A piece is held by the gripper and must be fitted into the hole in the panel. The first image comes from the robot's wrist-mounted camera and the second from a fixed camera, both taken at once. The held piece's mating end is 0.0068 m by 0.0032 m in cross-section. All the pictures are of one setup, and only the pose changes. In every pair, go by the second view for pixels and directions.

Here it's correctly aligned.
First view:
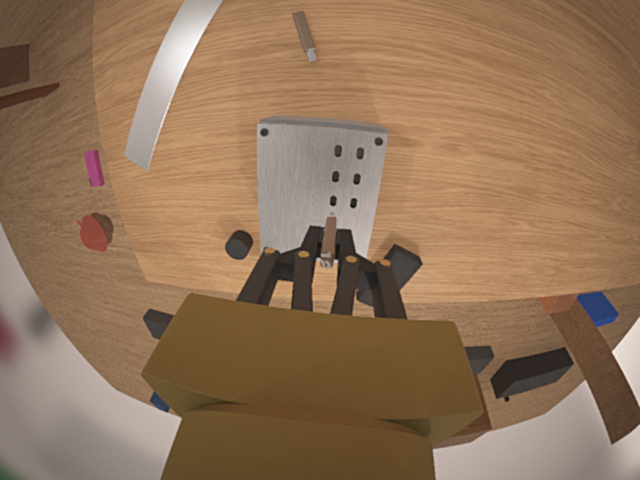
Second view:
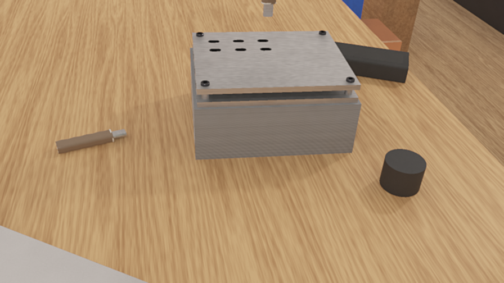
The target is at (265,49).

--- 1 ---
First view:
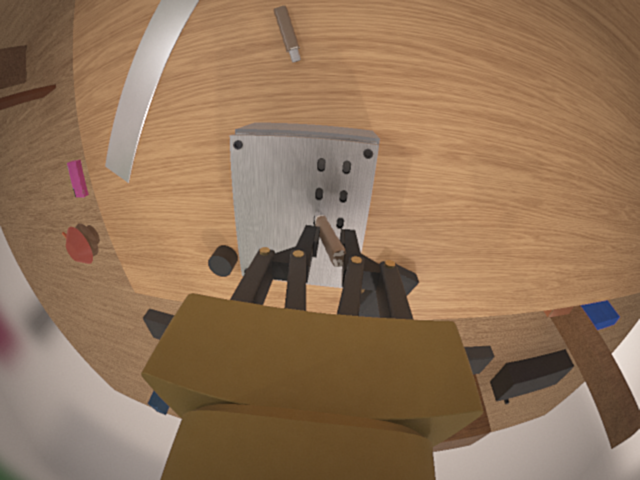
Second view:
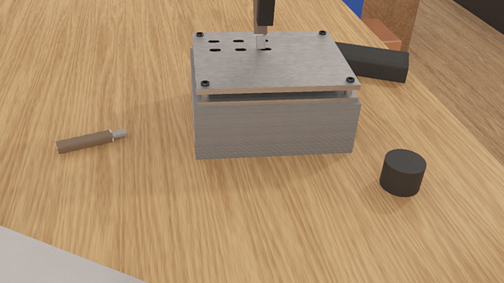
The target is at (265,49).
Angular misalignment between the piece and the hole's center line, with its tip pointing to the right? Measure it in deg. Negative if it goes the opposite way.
4
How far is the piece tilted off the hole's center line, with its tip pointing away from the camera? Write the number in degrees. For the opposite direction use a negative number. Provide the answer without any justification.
-18
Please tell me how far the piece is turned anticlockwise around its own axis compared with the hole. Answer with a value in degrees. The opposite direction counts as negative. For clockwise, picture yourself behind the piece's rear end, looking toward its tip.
0
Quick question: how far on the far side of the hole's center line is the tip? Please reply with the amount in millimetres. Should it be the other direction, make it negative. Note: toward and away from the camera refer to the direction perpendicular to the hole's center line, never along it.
-0.7
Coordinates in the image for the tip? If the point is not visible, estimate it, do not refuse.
(260,48)
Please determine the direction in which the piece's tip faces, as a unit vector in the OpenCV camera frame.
[0.02, 0.95, 0.30]
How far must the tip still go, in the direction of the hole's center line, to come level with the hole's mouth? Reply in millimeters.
0.7 mm

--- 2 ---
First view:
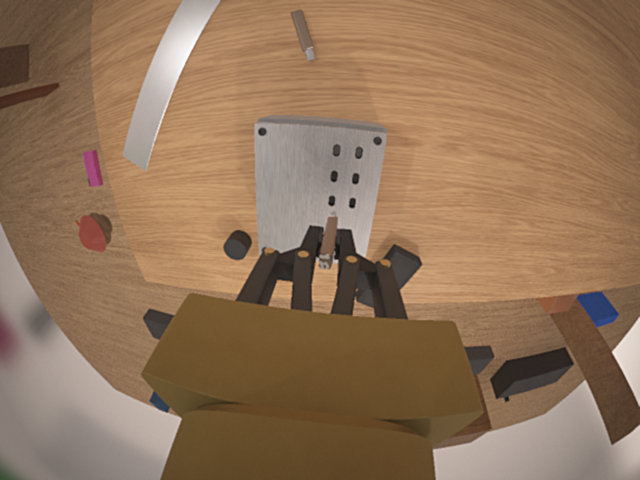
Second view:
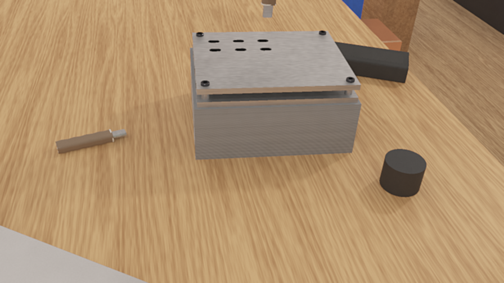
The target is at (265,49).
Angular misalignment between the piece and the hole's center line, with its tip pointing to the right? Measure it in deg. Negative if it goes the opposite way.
-2
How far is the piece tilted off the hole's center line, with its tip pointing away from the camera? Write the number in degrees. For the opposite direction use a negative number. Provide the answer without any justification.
2
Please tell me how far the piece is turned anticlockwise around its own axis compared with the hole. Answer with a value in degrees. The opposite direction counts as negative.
0
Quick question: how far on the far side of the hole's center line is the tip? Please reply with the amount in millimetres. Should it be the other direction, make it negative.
2.1
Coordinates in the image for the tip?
(267,16)
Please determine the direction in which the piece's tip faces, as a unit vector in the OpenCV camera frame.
[-0.08, 0.79, 0.61]
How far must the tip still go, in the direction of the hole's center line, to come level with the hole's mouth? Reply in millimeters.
23.3 mm

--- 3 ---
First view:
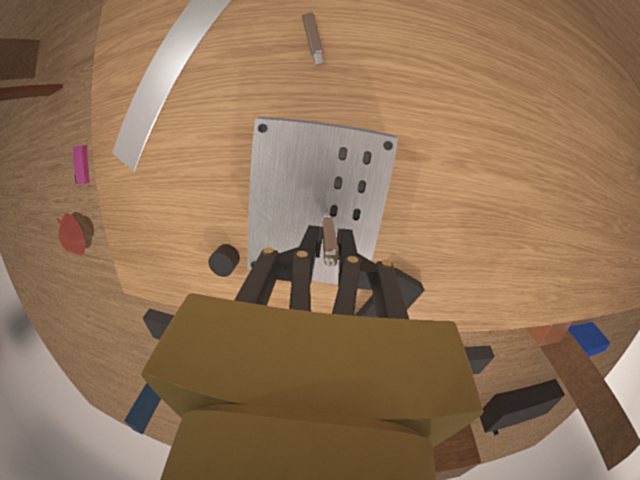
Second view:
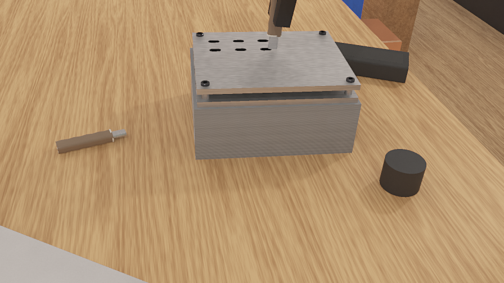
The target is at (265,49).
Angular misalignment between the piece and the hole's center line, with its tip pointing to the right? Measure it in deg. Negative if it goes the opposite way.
-3
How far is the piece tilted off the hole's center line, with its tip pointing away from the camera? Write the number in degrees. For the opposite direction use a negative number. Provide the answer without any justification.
-7
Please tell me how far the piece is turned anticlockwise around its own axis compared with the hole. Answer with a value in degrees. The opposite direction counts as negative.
3
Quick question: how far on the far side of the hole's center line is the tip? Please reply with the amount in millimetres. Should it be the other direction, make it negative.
-3.0
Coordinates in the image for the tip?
(272,48)
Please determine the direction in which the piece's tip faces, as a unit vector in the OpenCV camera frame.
[-0.10, 0.87, 0.48]
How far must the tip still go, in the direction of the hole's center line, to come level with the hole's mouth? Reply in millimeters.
2.3 mm

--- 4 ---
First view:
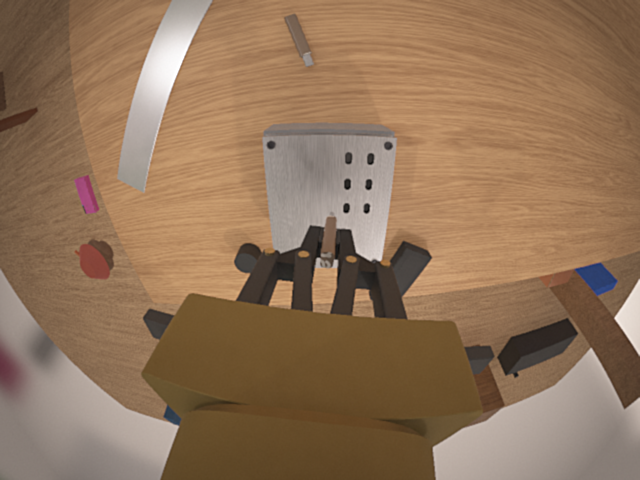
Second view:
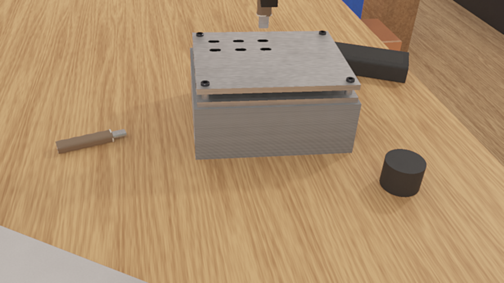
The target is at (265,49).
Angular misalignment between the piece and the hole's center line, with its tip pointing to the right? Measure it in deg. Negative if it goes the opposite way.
0
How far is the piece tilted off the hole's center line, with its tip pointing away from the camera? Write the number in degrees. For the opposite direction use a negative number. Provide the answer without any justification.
5
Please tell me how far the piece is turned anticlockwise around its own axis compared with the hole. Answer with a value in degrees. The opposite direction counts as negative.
-4
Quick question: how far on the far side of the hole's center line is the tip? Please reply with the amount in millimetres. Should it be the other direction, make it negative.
-11.8
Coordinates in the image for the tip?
(263,27)
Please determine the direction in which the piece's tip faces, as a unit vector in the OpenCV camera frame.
[-0.03, 0.76, 0.64]
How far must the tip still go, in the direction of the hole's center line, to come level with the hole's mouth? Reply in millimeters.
21.2 mm

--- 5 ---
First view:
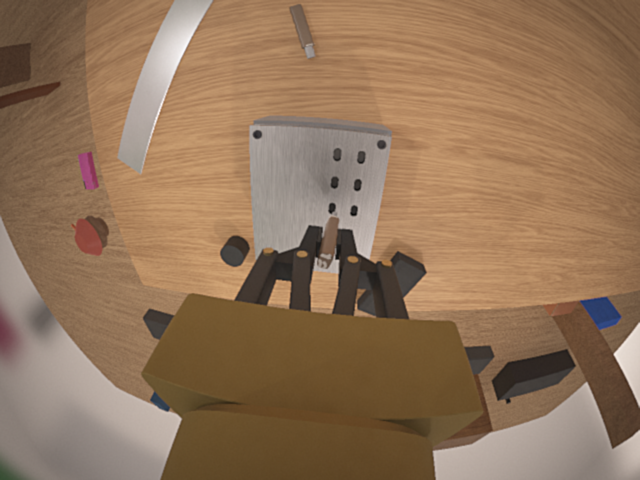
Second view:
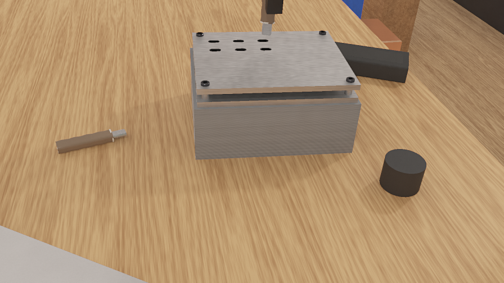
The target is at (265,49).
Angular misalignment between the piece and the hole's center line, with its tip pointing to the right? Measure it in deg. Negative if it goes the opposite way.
-1
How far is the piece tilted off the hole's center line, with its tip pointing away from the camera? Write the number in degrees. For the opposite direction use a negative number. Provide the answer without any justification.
2
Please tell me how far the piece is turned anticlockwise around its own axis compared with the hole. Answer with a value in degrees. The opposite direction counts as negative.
-17
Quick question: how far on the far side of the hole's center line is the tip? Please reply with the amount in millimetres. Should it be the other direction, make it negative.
1.7
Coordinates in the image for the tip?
(266,34)
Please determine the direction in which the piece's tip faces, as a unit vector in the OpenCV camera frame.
[-0.06, 0.79, 0.61]
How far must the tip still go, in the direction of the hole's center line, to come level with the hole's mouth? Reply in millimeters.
10.6 mm
